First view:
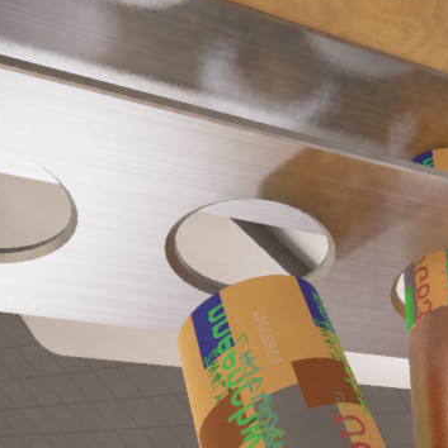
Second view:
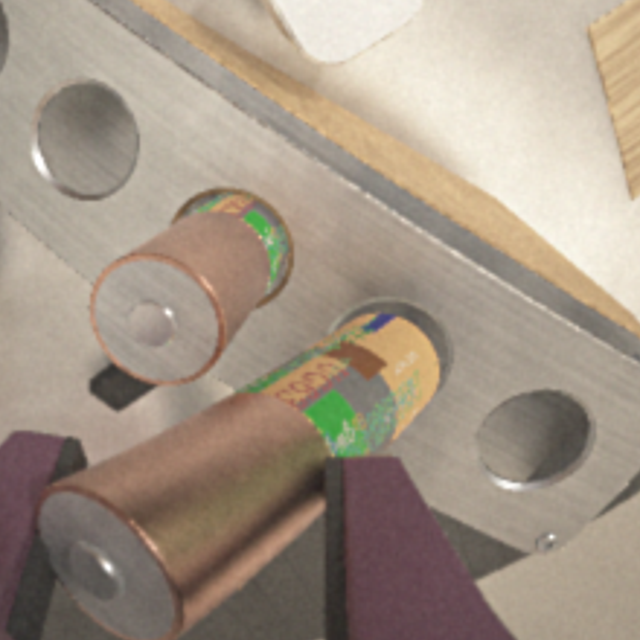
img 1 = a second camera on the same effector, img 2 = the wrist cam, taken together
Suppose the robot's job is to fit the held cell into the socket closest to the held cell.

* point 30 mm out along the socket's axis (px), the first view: (223, 436)
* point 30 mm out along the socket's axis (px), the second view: (379, 432)
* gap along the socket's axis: 11.0 mm
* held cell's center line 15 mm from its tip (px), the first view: (279, 403)
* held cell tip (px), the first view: (252, 322)
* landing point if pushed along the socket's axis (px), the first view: (260, 265)

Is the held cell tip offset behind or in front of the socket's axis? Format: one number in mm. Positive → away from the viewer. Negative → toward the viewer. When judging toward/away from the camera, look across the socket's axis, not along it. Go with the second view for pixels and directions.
-3.2

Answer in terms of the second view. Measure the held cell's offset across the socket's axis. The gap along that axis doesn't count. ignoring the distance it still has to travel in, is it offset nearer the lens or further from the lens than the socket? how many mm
nearer the lens, 3.2 mm
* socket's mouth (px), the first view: (253, 254)

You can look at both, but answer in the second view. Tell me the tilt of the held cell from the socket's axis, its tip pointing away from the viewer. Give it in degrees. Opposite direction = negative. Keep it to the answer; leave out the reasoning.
+1

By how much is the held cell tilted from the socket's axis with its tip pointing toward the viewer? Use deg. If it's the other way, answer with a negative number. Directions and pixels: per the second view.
-1
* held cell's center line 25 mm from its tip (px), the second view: (318, 420)
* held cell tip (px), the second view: (384, 365)
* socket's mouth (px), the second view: (387, 357)

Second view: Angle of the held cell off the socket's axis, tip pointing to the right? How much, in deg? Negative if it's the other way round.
+21
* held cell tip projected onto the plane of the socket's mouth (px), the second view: (387, 342)
